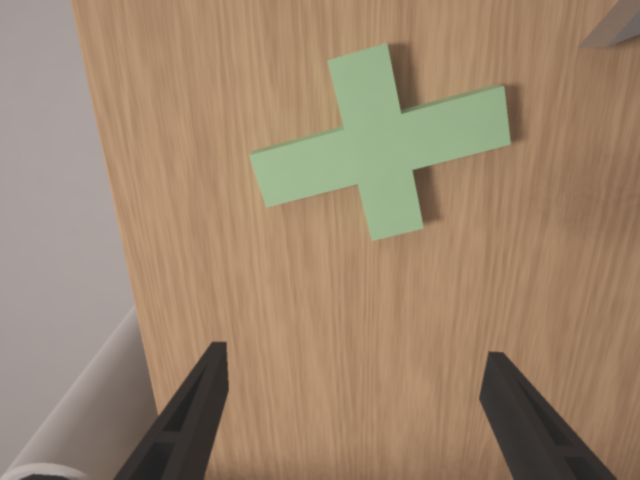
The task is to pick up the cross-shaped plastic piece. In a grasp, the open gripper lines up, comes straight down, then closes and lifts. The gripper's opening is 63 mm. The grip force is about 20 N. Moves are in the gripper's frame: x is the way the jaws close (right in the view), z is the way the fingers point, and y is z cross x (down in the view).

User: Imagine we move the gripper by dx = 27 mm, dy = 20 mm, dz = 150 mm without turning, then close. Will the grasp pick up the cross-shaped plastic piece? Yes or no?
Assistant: Yes

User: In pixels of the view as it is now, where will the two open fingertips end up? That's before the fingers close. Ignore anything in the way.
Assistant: (329, 229) and (439, 233)

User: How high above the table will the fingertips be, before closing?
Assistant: 8 mm

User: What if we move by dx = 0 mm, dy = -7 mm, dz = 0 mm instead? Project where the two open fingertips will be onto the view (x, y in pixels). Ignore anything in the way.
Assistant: (226, 340) and (488, 350)

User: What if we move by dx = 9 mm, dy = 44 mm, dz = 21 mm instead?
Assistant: (274, 436) and (468, 443)

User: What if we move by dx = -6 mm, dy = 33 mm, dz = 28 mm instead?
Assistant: (230, 394) and (420, 400)

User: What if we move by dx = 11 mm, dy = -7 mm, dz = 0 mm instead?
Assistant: (272, 345) and (533, 354)
